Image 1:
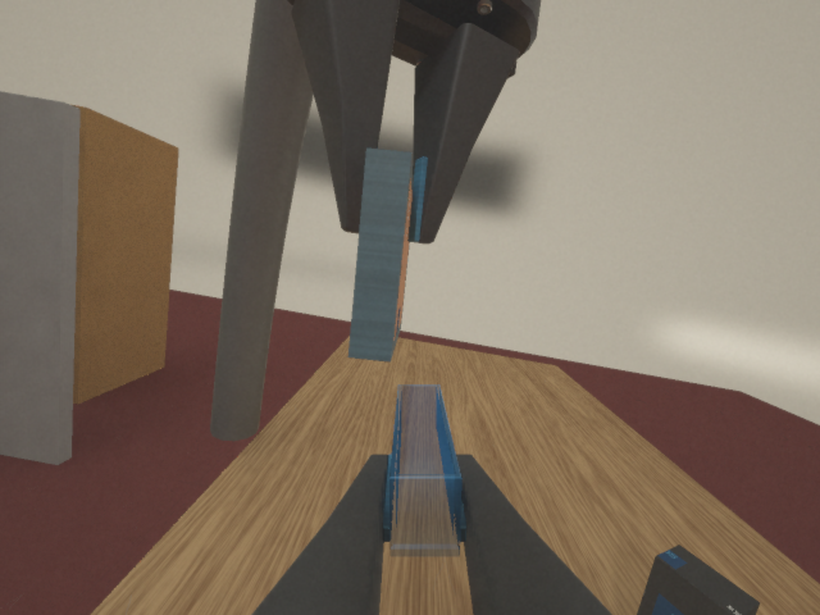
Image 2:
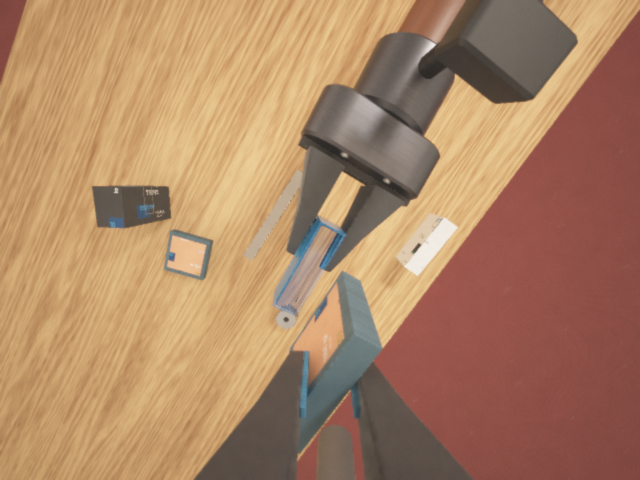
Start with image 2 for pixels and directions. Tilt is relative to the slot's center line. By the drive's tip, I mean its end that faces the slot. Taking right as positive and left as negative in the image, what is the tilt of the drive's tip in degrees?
6.0°

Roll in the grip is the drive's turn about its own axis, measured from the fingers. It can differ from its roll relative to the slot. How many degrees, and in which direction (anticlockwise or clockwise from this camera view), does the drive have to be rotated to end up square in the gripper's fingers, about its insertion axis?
30.4°, anticlockwise

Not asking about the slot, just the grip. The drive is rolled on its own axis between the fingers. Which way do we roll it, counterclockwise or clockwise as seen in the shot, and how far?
Counterclockwise, 30.4°

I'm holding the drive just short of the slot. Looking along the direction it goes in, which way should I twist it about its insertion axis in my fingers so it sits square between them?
Counterclockwise

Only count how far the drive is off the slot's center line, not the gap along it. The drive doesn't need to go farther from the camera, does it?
No, it doesn't.

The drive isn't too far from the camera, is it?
Yes, it is.

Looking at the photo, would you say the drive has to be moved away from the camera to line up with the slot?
No

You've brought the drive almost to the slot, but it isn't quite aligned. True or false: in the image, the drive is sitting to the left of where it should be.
False

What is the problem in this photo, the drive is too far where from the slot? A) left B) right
B

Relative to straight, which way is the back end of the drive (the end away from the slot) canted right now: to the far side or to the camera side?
Camera side

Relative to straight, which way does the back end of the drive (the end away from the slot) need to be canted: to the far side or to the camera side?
Far side

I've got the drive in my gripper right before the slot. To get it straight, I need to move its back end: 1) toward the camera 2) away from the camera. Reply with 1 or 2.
2
